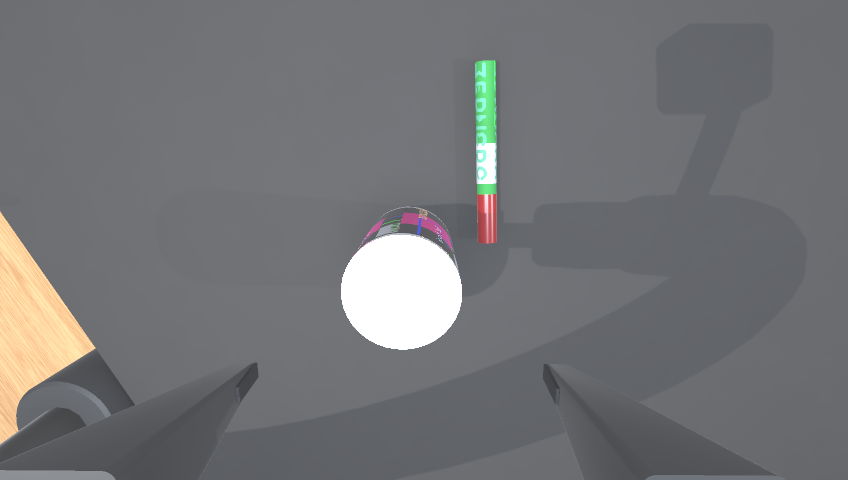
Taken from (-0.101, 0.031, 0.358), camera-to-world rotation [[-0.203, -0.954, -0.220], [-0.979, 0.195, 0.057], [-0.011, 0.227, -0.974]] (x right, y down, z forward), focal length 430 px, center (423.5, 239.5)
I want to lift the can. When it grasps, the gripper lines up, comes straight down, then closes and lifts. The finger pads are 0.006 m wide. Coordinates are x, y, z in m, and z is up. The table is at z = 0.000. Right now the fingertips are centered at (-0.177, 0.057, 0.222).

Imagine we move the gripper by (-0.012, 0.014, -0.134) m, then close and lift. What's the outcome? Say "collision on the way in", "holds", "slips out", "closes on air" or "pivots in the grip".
holds

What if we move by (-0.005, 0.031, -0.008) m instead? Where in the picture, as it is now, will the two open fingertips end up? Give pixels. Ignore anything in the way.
(191, 383) and (457, 384)

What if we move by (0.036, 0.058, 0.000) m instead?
(66, 306) and (358, 307)

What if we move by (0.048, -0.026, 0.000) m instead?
(291, 224) and (601, 224)

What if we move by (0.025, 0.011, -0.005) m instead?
(212, 305) and (497, 306)

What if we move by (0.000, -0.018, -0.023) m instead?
(323, 332) and (573, 333)

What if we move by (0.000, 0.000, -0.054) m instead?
(302, 310) and (513, 310)

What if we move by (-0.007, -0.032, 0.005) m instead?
(347, 378) and (642, 379)
